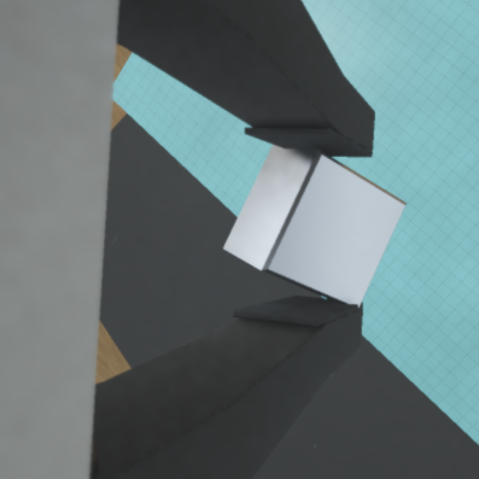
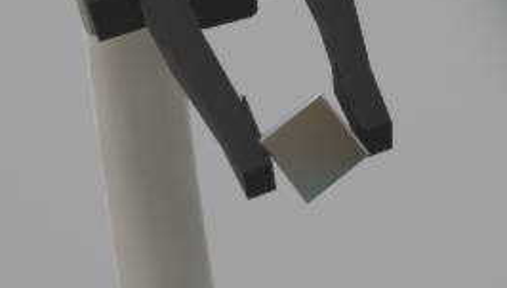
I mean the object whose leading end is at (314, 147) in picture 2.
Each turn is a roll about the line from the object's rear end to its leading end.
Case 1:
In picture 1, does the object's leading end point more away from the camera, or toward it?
Away

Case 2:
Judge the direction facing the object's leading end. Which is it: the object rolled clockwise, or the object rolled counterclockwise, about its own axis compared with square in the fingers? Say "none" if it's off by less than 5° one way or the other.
Counterclockwise
